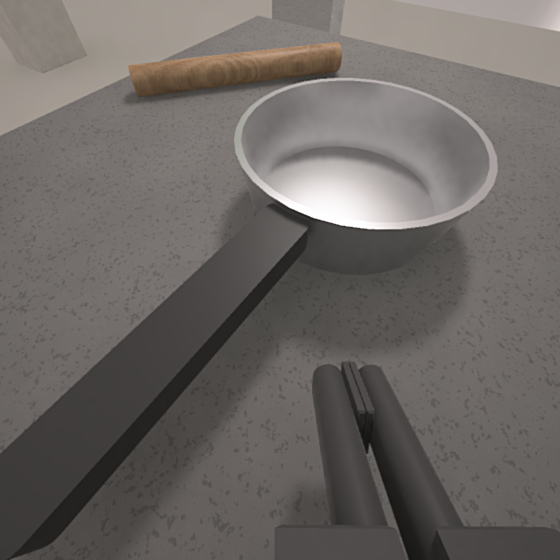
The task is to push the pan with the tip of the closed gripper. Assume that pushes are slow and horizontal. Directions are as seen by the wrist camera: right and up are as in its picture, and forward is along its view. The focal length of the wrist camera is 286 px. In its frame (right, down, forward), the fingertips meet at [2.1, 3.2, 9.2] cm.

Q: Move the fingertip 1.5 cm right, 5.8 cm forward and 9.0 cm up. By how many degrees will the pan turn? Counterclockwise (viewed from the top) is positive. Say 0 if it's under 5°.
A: 0

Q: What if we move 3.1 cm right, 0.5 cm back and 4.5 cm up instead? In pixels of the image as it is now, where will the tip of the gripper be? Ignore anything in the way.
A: [451, 237]

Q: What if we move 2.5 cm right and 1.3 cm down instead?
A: [422, 419]

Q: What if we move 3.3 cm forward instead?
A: [328, 353]

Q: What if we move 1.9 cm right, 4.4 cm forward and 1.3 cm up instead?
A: [365, 319]

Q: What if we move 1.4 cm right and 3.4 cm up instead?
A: [389, 274]

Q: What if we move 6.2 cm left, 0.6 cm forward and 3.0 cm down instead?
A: [161, 460]

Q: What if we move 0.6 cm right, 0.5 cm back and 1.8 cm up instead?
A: [370, 325]
